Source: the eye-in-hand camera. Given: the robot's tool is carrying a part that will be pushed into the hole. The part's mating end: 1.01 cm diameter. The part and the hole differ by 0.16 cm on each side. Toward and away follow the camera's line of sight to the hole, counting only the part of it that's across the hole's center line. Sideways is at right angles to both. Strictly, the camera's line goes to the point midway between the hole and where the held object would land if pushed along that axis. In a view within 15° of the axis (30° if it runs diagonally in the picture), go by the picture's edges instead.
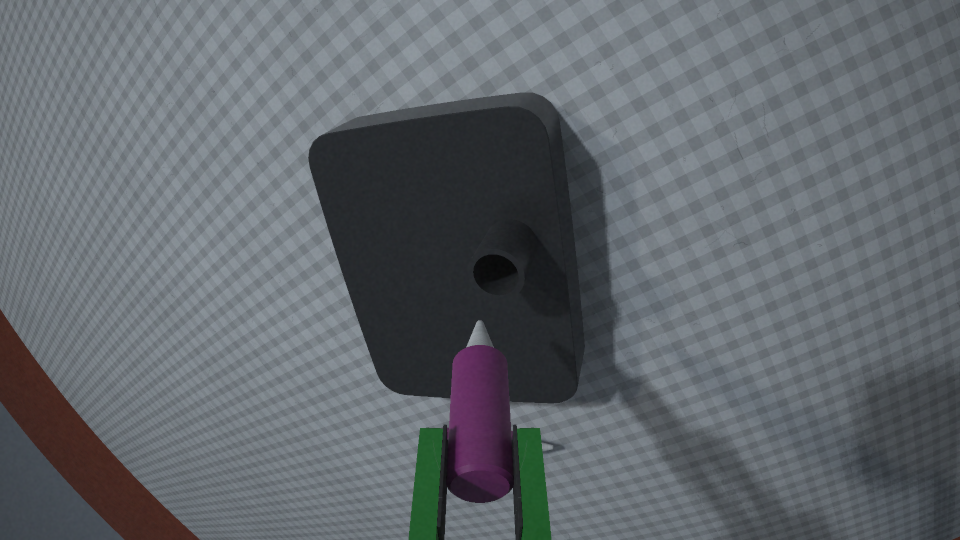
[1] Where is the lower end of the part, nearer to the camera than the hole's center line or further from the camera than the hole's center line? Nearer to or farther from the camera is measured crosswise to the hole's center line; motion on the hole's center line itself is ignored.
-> Further
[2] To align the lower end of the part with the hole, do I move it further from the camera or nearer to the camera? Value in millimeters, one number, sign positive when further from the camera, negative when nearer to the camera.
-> -12.8
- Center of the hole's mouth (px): (495, 275)
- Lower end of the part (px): (480, 323)
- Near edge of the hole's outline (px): (504, 257)
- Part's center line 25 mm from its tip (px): (480, 383)
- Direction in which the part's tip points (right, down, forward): [0.00, -0.53, 0.85]
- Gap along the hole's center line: 6.6 mm
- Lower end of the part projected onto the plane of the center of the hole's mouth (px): (485, 310)
